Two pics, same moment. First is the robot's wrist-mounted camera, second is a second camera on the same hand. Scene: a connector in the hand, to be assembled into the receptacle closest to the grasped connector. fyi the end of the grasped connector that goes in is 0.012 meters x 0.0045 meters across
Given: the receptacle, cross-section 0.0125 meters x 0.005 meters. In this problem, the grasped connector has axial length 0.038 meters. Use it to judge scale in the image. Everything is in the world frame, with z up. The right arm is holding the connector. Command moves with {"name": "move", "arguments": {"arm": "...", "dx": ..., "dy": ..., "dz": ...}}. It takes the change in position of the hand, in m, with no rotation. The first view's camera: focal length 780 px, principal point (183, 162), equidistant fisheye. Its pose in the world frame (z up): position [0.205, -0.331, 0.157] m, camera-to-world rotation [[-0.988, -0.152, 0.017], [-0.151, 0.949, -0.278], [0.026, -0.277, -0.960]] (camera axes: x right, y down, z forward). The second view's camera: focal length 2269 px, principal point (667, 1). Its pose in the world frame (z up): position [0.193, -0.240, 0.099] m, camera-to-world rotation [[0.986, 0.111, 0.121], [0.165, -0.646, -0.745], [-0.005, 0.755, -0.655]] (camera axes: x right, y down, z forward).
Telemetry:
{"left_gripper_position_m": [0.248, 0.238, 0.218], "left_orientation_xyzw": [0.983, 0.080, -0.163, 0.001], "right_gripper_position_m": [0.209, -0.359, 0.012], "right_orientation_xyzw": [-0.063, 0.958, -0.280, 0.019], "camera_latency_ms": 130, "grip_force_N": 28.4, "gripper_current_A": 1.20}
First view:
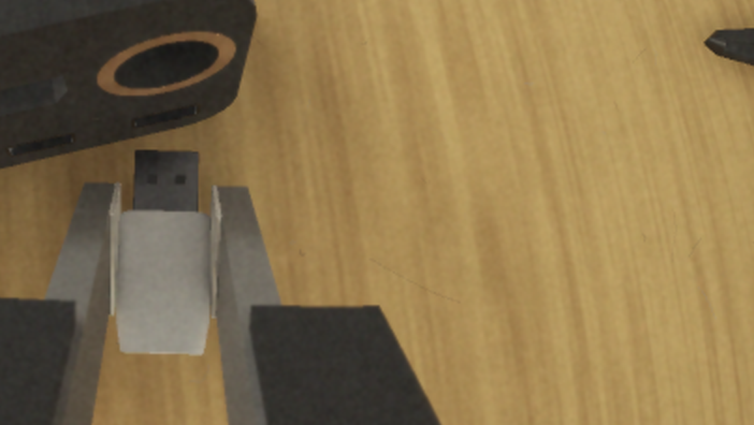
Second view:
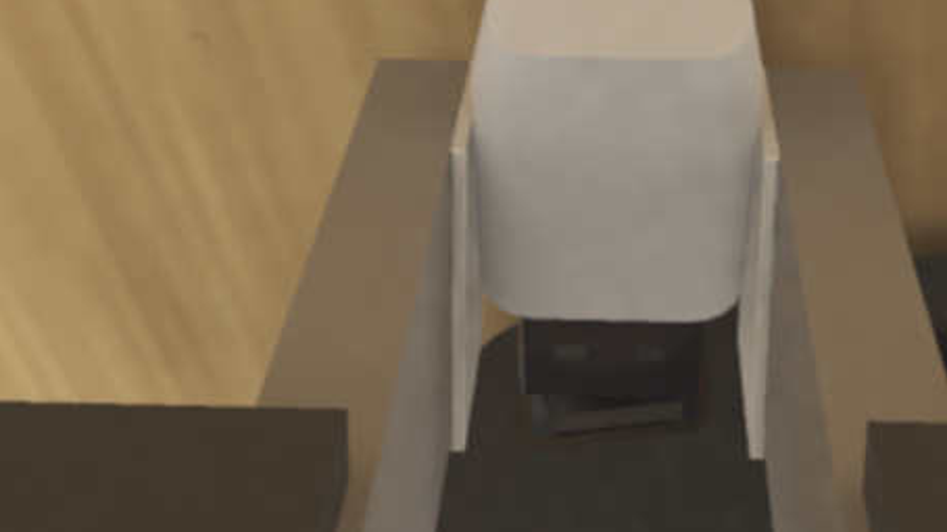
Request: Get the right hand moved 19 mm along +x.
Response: {"name": "move", "arguments": {"arm": "right", "dx": 0.019, "dy": 0.000, "dz": 0.000}}
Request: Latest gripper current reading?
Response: 1.20 A
